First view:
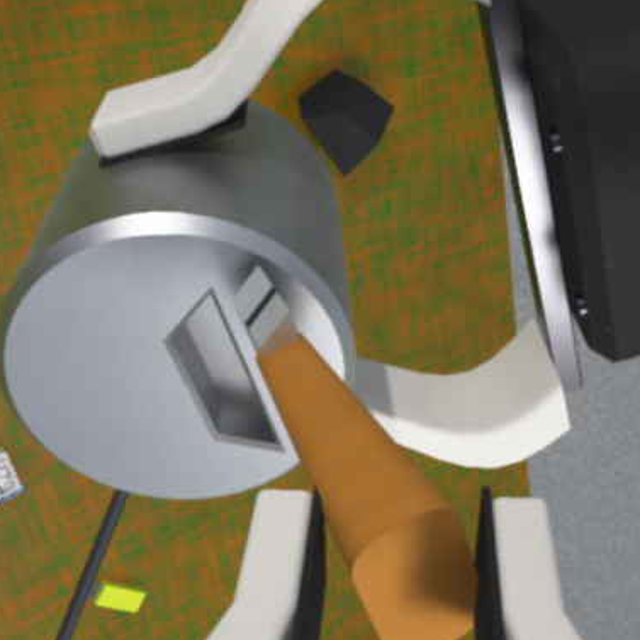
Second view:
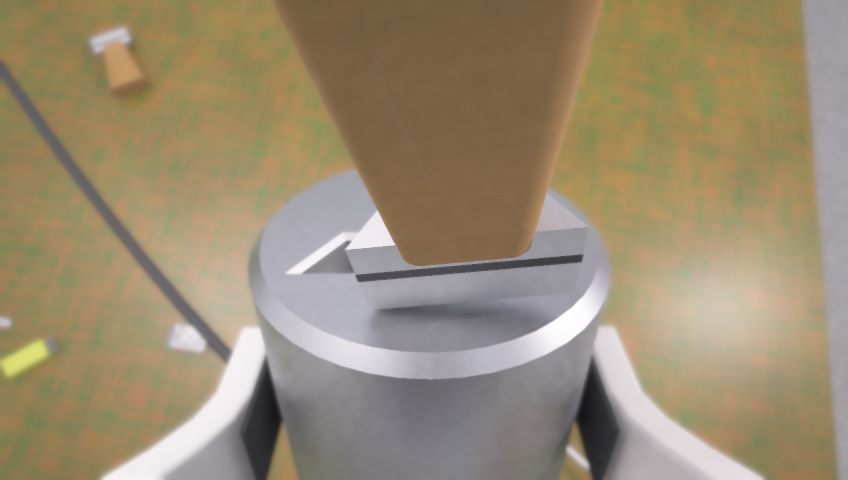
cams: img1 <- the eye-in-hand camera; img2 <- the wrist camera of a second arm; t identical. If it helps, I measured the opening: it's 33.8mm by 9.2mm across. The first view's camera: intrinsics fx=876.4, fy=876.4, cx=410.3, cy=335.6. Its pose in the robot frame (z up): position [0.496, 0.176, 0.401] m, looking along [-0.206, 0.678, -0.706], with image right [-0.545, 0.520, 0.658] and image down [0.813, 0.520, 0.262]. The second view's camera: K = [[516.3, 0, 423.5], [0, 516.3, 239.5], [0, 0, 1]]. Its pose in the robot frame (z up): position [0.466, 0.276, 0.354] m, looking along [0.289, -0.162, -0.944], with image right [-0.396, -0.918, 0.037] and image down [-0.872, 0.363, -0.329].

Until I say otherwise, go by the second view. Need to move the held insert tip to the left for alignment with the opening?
Yes
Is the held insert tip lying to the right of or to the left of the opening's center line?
Right
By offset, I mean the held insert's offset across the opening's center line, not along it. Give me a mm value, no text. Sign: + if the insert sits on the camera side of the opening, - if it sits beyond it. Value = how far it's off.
11.2
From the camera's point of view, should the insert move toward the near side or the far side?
Toward the far side.
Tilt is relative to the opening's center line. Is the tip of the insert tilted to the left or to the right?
The tip is tilted to the right.
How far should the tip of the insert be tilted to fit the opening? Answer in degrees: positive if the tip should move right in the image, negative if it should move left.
-6°
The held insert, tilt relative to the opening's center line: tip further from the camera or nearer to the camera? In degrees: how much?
19 degrees further
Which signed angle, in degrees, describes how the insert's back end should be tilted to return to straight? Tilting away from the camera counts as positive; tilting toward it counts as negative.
+19°
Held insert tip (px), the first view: [267, 335]
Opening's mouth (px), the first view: [220, 384]
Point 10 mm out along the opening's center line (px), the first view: [216, 421]
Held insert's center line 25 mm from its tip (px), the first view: [325, 429]
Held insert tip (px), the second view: [469, 284]
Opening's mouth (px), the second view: [409, 251]
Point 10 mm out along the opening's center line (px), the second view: [408, 197]
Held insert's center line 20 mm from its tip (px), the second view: [459, 186]
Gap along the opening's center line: 2.6 mm
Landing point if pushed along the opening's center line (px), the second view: [468, 298]
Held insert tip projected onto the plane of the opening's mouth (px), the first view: [267, 326]
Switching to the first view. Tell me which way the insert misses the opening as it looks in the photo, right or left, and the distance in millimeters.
Right, 7.2 millimeters
